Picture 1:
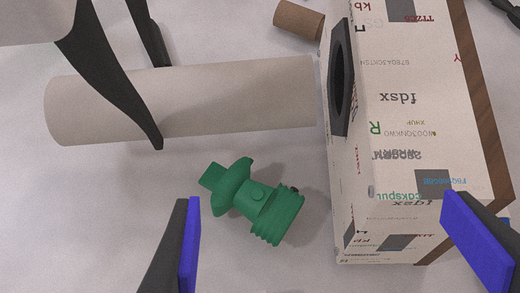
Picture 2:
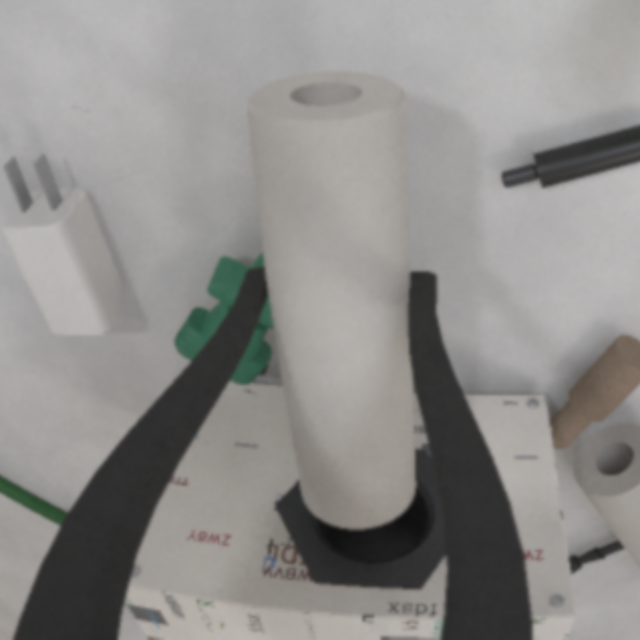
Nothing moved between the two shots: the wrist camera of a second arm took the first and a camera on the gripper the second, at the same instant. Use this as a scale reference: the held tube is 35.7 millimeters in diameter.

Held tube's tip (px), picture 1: (313, 90)
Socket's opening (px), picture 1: (336, 80)
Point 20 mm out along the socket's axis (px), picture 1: (296, 80)
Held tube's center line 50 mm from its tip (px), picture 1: (214, 98)
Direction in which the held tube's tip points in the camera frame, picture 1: [1.00, -0.08, -0.04]
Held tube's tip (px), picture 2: (358, 485)
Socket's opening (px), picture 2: (372, 511)
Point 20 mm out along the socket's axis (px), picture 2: (371, 477)
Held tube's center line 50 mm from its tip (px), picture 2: (346, 369)
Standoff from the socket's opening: 11.7 mm
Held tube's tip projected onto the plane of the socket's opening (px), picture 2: (359, 504)
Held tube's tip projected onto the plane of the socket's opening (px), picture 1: (336, 90)
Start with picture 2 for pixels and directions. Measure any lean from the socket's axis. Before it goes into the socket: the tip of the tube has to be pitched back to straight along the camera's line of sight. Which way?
Away from the lens
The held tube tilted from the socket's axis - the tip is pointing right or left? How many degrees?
Right, 1.3°
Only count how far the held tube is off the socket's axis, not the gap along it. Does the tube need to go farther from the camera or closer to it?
Closer to the camera, by 3.1 mm.
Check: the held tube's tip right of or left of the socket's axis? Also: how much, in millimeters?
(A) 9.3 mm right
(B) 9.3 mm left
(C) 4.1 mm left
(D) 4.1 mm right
C
